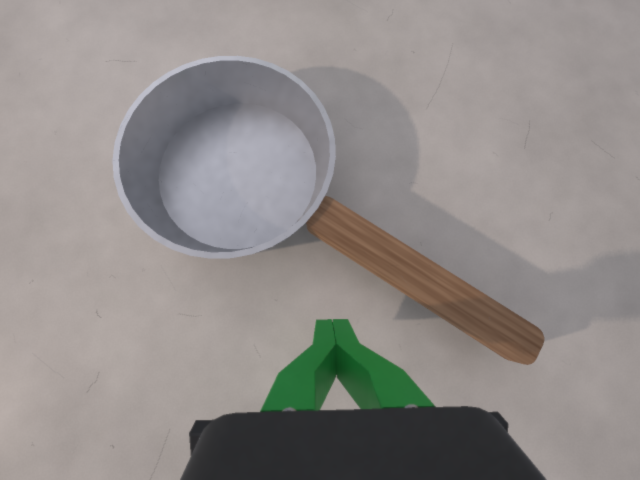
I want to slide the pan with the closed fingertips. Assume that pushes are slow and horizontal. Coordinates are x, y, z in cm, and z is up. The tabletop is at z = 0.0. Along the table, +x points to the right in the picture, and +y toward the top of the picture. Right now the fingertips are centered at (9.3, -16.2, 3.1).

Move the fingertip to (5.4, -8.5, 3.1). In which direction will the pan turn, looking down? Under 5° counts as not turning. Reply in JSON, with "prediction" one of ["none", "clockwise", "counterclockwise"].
{"prediction": "none"}

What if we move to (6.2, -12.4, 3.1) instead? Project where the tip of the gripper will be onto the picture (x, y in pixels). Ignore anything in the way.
(276, 263)

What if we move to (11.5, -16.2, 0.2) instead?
(364, 330)

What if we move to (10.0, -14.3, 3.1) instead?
(343, 298)

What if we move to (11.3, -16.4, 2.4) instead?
(366, 336)

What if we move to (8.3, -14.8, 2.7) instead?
(313, 307)

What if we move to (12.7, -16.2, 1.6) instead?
(389, 331)
